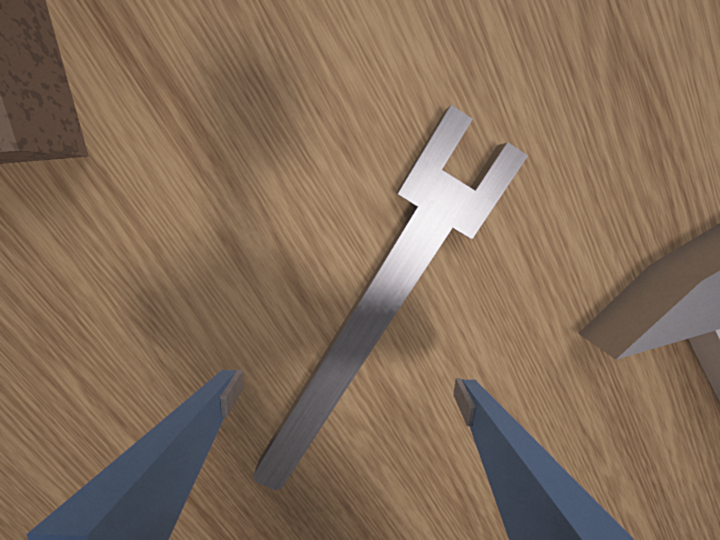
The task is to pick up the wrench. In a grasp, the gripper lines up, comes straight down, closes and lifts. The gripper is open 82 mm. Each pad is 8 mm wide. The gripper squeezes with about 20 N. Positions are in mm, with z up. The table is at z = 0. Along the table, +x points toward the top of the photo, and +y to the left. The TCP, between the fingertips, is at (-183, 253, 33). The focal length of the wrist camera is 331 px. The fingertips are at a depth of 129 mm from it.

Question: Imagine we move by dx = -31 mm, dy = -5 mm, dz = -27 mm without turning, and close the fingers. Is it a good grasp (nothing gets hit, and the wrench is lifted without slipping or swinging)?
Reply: No.

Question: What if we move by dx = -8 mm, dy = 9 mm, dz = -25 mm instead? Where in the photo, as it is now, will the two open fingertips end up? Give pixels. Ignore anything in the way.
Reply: (243, 362) and (418, 369)
